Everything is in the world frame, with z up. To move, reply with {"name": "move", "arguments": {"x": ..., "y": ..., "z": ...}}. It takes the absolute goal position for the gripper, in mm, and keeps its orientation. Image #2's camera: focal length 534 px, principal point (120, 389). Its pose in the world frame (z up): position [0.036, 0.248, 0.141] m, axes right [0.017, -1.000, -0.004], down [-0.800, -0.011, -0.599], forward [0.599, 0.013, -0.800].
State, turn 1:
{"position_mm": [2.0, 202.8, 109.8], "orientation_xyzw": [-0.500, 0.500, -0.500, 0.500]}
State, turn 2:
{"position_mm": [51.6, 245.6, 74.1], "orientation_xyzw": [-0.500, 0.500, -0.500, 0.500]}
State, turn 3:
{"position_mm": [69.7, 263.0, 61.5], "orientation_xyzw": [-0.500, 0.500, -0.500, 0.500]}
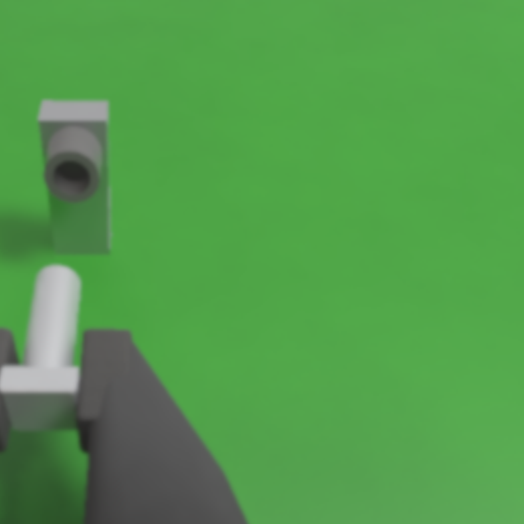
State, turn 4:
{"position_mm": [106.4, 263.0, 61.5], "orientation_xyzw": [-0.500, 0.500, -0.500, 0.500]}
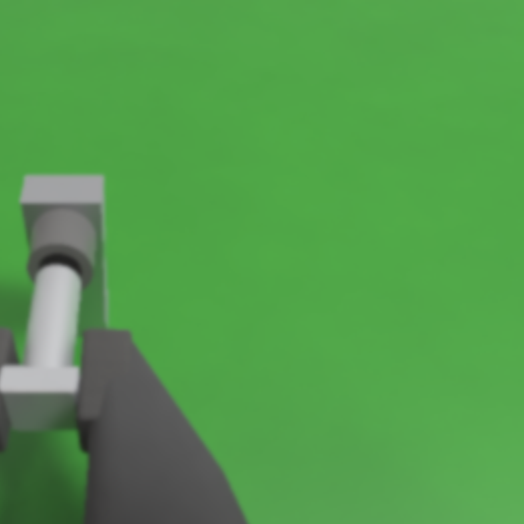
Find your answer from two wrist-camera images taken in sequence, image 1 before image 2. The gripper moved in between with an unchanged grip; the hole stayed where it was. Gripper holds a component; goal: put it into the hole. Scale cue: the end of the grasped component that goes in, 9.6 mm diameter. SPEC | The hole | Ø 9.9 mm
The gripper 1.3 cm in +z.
{"name": "move", "arguments": {"x": 106.4, "y": 263.0, "z": 74.5}}
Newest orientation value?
[-0.500, 0.500, -0.500, 0.500]
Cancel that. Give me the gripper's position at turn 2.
[51.6, 245.6, 74.1]
